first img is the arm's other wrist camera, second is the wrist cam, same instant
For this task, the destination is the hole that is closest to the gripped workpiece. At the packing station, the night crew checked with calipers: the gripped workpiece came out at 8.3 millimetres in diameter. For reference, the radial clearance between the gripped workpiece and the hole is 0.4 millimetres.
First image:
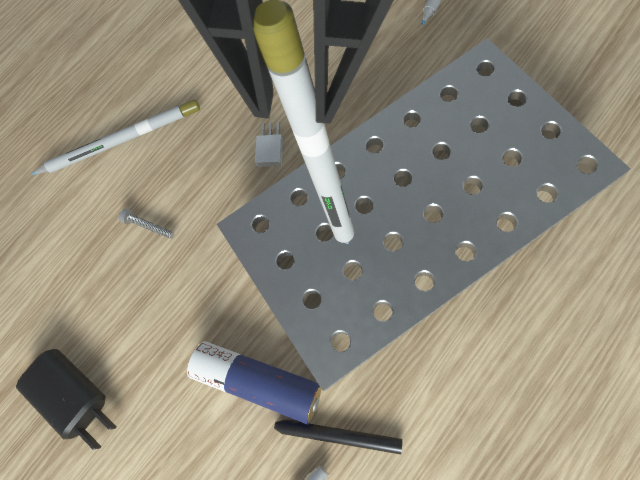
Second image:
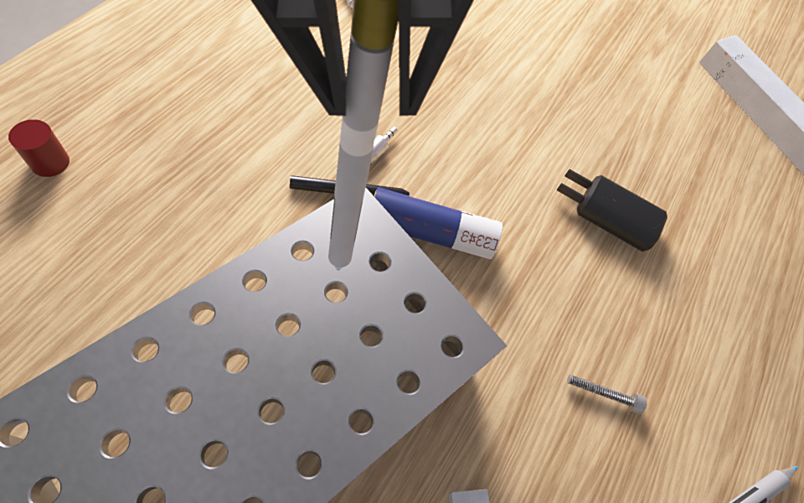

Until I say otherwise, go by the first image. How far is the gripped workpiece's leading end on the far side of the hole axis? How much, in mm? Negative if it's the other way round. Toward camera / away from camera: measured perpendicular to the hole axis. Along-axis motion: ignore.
+3.8

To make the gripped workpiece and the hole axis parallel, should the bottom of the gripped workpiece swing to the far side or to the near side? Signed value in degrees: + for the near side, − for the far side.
-3

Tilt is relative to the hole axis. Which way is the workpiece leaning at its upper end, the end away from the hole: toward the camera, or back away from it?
Back away from it

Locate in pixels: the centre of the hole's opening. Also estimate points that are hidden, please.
(352, 270)

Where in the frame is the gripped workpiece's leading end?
(347, 243)

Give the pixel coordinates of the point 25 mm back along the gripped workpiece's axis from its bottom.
(339, 220)

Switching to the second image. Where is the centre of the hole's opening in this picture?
(336, 291)

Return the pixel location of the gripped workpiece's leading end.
(338, 269)

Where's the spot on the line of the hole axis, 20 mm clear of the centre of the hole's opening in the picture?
(338, 272)

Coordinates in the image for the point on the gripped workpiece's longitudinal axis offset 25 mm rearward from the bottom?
(342, 240)

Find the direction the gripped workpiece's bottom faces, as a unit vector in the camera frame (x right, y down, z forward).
[-0.16, 0.42, 0.89]

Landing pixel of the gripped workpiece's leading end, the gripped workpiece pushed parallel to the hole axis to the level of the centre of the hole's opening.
(335, 300)

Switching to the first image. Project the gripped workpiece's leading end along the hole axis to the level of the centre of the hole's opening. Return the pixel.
(353, 262)

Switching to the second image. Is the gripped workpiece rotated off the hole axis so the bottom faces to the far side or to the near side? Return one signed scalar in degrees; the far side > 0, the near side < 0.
+2

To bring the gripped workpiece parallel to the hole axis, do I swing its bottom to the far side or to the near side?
Near side
